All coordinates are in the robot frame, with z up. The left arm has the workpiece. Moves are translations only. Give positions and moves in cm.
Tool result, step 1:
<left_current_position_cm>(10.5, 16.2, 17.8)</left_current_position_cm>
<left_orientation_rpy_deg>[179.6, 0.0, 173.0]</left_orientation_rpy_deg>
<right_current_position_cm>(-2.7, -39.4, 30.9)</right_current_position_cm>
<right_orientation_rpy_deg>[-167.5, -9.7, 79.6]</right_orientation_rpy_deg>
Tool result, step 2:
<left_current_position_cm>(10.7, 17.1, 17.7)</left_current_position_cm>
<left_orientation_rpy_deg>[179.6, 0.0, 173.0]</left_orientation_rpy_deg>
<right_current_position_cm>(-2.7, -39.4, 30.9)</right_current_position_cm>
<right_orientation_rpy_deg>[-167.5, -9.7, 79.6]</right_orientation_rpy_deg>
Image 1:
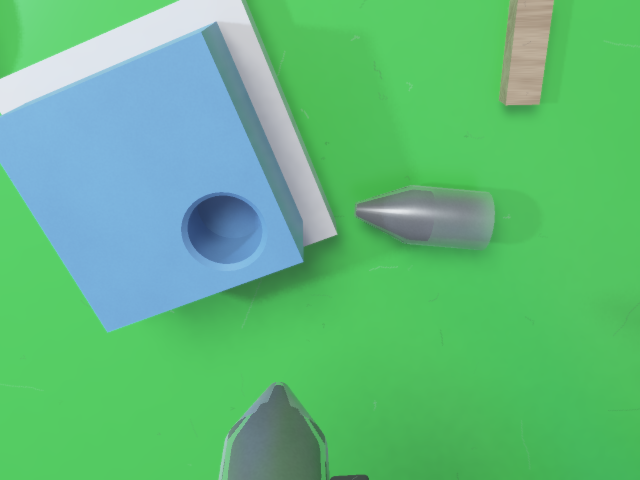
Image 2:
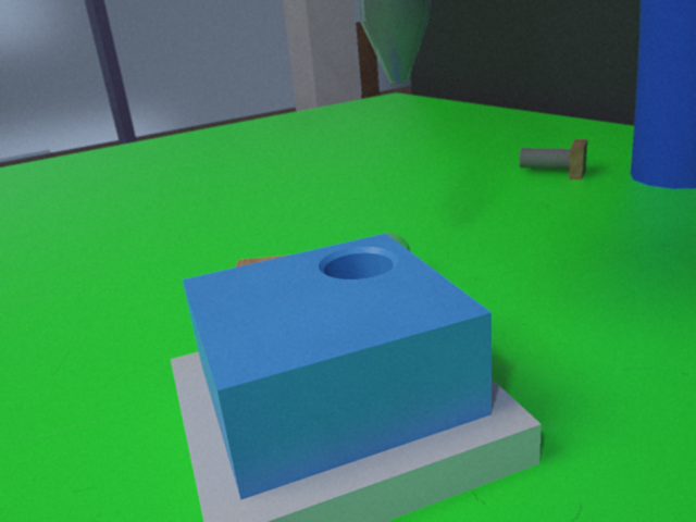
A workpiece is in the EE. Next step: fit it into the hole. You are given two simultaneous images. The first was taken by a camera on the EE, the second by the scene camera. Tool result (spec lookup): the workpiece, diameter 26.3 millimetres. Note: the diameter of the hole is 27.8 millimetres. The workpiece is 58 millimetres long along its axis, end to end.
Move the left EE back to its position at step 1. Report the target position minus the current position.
(-0.2, -0.9, 0.1)

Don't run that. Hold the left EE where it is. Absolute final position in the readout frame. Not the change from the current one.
(10.7, 17.1, 17.7)
